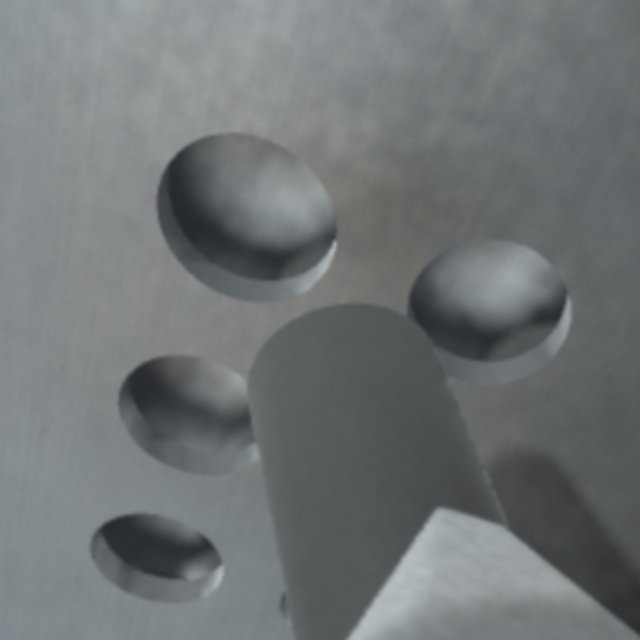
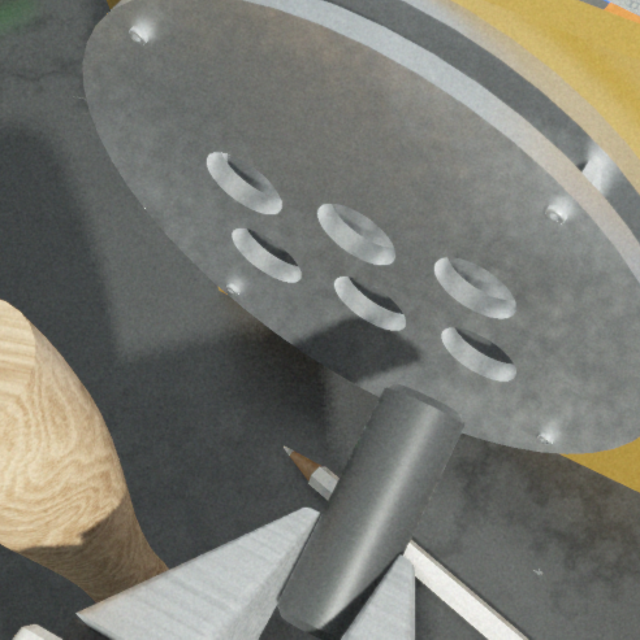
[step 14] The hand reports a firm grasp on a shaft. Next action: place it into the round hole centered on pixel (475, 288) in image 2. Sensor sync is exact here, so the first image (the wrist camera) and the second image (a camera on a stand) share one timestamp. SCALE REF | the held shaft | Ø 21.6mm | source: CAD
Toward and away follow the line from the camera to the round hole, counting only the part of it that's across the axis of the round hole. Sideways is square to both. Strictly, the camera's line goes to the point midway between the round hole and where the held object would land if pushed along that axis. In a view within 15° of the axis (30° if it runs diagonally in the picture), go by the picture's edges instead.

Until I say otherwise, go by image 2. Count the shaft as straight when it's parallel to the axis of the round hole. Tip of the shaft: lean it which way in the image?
Right
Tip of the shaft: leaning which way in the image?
Left
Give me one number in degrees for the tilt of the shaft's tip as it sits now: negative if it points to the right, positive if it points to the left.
+7°
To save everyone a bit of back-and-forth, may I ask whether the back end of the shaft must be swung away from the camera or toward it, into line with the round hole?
Toward
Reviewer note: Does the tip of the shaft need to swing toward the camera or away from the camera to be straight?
The tip needs to swing 16° away from the camera.
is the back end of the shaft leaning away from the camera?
yes
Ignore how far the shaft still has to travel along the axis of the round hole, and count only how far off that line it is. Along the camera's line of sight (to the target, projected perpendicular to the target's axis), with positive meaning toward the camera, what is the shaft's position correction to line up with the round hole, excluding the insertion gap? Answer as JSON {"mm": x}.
{"mm": 14.5}
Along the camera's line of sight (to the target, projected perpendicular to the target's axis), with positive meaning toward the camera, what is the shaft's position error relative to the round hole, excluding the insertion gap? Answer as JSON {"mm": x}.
{"mm": -14.5}
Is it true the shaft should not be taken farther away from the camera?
Yes
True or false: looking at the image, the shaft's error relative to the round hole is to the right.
True
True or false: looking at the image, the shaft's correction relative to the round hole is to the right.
False
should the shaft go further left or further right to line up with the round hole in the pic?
further left
